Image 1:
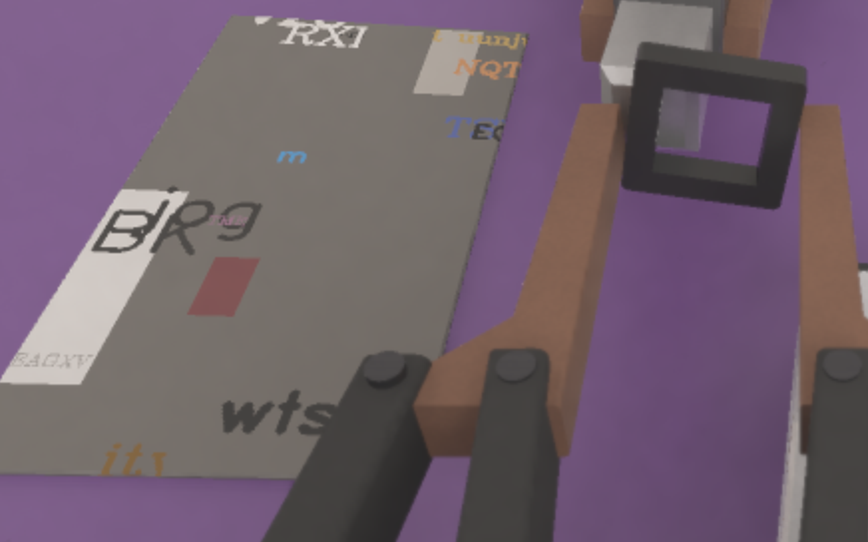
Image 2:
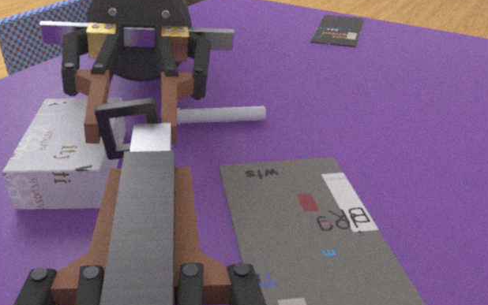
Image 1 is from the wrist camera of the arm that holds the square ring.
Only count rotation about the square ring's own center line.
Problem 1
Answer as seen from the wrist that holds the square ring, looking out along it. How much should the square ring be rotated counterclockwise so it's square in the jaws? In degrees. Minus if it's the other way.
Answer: 10
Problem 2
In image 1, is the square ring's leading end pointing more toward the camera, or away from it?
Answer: away
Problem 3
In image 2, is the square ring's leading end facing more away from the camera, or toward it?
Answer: toward
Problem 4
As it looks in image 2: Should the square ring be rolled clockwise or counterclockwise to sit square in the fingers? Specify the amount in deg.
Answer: clockwise, 10°
